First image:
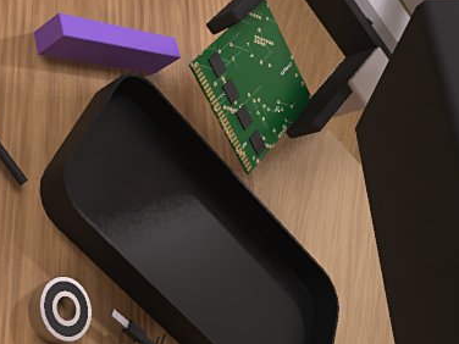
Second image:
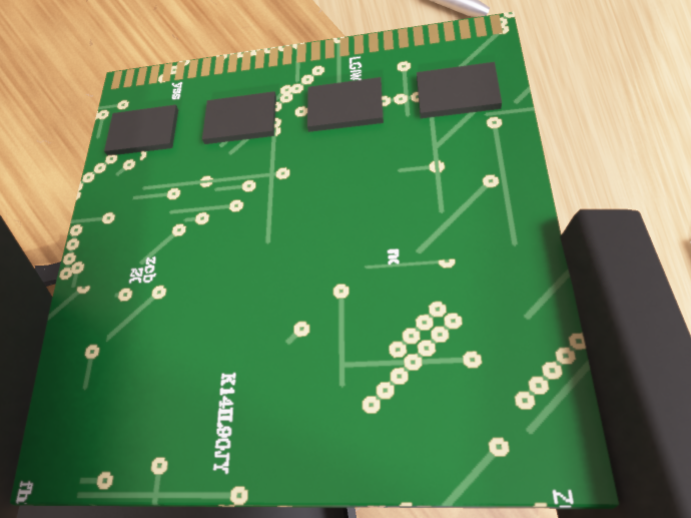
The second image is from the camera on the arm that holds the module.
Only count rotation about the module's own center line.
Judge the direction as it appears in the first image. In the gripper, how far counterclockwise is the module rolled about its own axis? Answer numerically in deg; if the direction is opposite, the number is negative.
-12
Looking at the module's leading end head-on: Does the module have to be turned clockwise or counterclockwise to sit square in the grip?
counterclockwise
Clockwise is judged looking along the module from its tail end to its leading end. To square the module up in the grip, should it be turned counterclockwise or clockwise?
clockwise
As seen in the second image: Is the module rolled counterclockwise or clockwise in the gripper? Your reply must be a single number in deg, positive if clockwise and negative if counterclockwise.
-12
